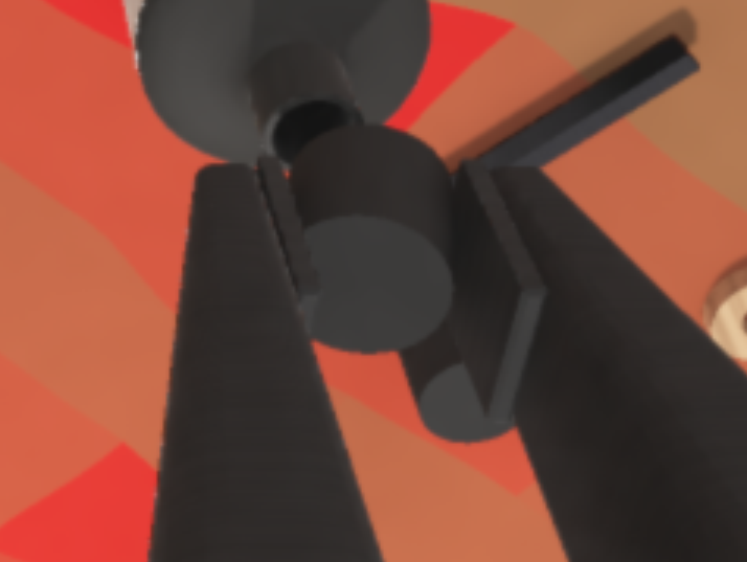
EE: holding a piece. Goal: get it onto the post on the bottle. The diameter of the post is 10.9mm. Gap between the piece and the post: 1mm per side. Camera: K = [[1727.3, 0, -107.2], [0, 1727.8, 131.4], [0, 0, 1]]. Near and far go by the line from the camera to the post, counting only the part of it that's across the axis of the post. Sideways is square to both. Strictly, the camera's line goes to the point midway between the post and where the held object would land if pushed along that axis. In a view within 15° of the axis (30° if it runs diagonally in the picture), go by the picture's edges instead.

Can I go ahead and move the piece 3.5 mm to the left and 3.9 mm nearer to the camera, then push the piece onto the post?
Not yet. Swing the piece's back end 13 deg to the right and 6 deg further from the camera, pivoting on its leading end. Then make that move, and guide it straight on.
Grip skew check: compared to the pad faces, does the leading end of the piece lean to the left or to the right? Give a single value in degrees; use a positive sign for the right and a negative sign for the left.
15
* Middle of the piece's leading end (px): (368, 190)
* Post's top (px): (313, 135)
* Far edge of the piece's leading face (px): (388, 253)
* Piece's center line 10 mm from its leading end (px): (364, 246)
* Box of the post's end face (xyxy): [262, 92, 364, 176]
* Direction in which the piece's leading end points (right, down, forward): [0.26, -0.54, 0.80]
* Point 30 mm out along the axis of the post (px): (374, 317)
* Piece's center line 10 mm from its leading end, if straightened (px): (390, 249)
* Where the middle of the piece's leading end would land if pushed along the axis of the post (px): (354, 152)
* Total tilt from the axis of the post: 14 deg
